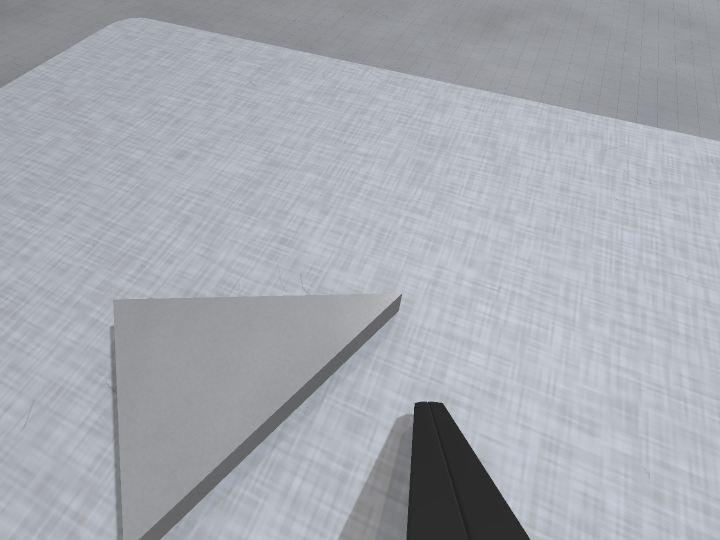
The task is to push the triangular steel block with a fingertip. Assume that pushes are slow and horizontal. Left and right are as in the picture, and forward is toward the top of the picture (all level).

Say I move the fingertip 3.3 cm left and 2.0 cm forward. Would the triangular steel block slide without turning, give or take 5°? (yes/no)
no
